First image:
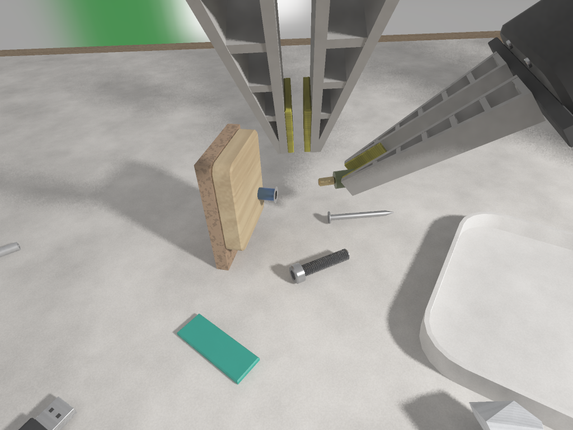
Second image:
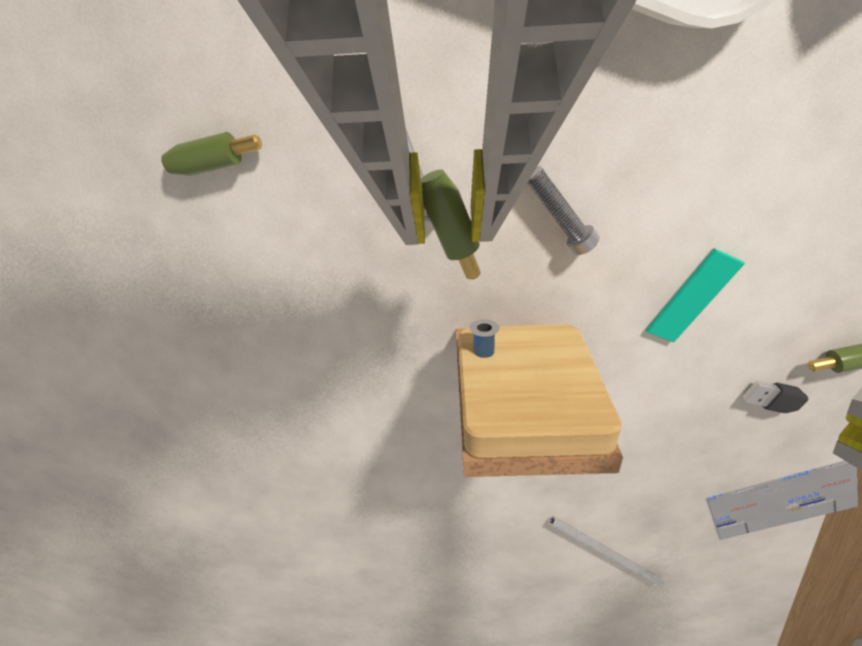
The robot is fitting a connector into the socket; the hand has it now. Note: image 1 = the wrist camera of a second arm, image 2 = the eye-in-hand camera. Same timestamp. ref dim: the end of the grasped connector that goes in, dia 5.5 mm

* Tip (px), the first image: x=318, y=182
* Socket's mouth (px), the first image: x=275, y=194
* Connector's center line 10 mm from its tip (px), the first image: x=333, y=180
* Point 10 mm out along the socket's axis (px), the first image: x=290, y=196
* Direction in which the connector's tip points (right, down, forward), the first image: [-0.99, 0.14, -0.05]
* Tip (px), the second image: x=474, y=276
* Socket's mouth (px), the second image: x=484, y=327
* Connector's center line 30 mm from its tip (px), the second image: x=441, y=198
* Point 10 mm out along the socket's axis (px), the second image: x=484, y=306
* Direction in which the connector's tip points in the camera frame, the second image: [0.38, 0.74, 0.55]
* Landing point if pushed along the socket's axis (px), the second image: x=474, y=343
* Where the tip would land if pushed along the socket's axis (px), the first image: x=276, y=178

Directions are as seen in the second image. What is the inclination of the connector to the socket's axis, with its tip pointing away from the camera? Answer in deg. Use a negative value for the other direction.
4

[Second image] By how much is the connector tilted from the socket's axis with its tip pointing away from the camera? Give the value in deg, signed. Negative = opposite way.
4

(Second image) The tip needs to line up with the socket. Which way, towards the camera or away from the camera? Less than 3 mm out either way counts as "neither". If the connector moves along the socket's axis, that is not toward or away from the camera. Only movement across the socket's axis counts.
Away

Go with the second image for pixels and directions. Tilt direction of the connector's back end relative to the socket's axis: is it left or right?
Left

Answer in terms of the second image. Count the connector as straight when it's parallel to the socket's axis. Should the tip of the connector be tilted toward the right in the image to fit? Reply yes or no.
no

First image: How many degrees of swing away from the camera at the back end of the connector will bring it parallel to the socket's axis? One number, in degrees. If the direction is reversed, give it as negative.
-15

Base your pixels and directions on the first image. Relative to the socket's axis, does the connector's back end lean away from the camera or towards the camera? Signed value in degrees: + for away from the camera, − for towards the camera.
15
